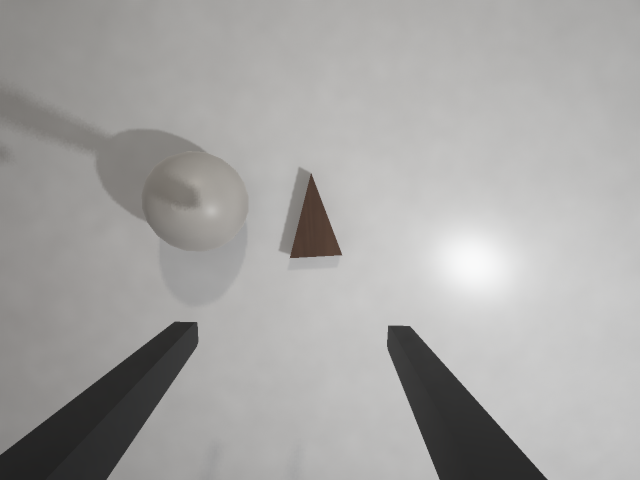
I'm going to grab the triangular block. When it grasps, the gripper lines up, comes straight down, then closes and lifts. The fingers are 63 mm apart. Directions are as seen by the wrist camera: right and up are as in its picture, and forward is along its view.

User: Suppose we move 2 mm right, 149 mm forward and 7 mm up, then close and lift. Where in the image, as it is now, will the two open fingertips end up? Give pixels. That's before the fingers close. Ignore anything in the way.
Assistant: (273, 269) and (350, 270)

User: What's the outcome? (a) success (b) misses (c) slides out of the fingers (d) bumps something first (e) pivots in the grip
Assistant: b

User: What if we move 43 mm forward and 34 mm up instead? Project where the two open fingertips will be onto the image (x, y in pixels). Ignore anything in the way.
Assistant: (234, 233) and (367, 236)

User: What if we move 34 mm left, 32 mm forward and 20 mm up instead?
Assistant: (149, 264) and (294, 267)

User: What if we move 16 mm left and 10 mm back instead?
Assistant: (132, 341) and (342, 345)

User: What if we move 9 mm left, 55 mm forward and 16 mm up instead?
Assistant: (222, 268) and (346, 270)

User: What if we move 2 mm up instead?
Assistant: (198, 327) and (387, 330)

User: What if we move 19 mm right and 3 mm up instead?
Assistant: (255, 323) and (444, 326)

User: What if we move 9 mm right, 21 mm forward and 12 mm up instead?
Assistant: (240, 286) and (398, 290)

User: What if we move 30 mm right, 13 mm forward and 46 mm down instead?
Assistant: (293, 445) and (460, 447)
